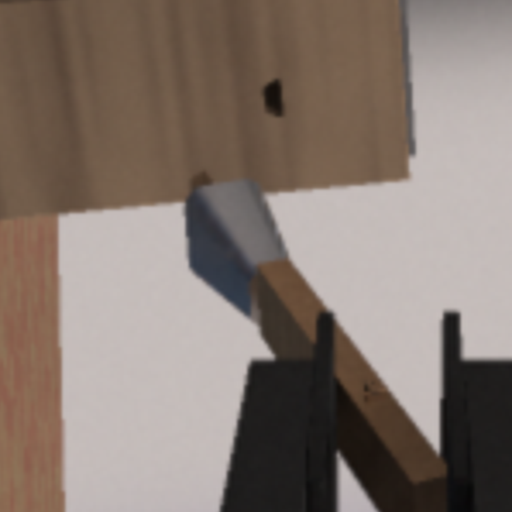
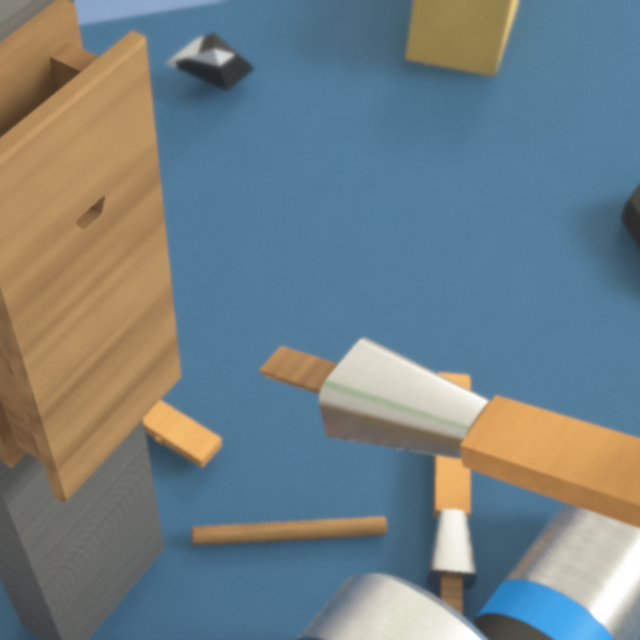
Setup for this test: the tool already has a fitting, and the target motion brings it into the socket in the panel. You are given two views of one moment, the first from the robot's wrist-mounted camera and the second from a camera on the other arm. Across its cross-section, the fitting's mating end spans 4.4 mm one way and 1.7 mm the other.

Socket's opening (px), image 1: (273, 98)
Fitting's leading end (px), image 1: (198, 190)
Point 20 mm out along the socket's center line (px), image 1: (279, 165)
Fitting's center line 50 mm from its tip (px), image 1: (375, 439)
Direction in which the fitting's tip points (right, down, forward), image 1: [-0.37, -0.44, 0.82]
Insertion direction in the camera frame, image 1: [-0.10, -0.46, 0.88]
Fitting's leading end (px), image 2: (271, 363)
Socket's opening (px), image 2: (91, 215)
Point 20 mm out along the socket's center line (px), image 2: (237, 294)
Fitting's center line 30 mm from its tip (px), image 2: (527, 446)
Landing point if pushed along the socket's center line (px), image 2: (101, 266)
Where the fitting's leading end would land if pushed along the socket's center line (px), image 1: (200, 105)
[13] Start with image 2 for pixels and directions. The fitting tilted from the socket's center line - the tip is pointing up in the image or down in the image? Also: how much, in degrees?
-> Down, 10 deg
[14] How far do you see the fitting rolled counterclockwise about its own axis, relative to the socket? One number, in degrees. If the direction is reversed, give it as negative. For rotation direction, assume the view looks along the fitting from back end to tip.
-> -3
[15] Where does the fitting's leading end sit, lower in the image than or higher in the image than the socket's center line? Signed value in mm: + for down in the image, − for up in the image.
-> 4.6
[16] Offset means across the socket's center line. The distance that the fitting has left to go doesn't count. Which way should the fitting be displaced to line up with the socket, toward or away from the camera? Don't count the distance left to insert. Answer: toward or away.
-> toward
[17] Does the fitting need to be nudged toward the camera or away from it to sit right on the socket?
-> Toward it
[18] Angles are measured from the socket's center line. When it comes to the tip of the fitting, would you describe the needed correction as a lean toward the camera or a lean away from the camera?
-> Toward
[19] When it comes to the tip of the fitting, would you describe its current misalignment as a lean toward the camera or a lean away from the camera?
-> Away
